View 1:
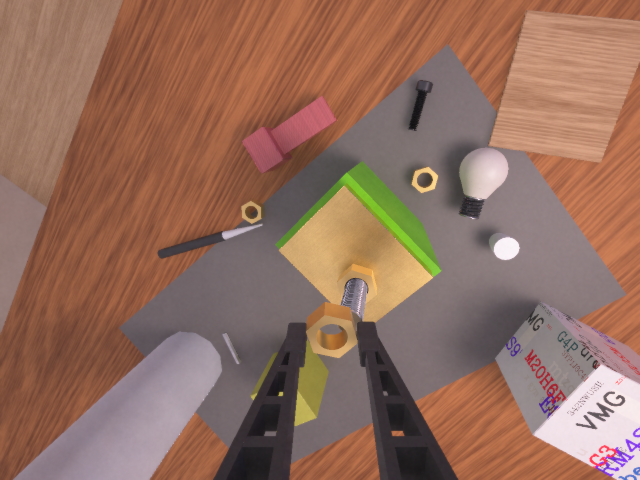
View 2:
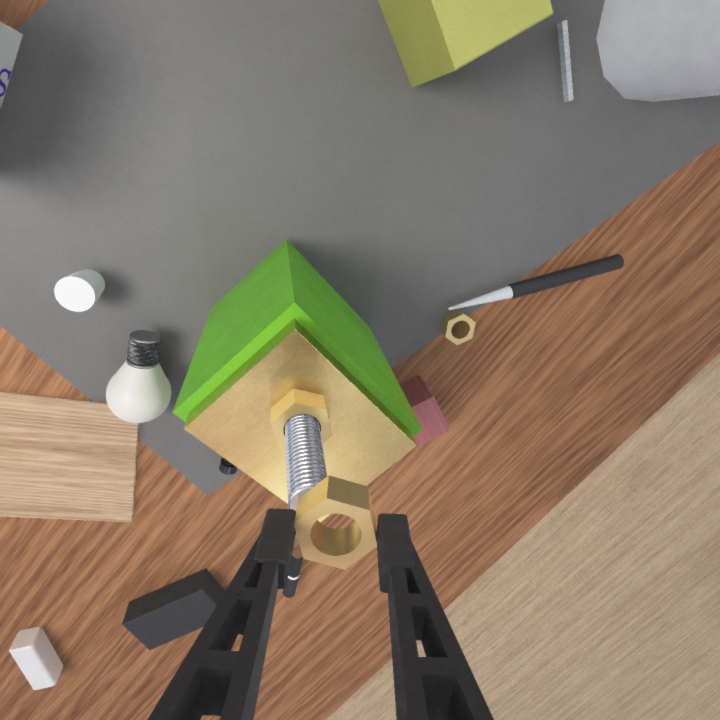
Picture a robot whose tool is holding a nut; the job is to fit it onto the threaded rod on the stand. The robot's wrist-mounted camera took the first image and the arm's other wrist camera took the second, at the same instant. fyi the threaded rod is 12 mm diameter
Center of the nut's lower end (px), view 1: (331, 322)
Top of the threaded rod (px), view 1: (349, 322)
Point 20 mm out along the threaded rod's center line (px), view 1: (343, 348)
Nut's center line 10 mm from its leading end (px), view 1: (332, 336)
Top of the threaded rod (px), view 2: (309, 504)
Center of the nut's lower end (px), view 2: (337, 509)
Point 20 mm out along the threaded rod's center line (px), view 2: (315, 564)
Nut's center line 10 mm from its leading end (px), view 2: (336, 534)
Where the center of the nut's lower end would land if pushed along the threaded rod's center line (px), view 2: (336, 503)
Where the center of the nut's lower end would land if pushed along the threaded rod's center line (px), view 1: (332, 320)
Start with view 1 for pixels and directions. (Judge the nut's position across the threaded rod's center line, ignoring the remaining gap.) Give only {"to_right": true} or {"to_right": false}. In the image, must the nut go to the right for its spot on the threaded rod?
{"to_right": true}
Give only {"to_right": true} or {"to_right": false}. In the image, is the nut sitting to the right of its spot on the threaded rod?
{"to_right": false}
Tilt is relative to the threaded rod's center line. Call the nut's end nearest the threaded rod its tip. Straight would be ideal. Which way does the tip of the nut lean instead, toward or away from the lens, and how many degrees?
Toward the lens, 3°
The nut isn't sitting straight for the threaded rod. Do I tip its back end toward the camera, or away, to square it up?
Toward
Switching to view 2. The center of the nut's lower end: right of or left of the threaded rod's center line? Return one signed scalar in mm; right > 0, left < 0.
+7.2
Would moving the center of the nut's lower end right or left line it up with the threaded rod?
Left
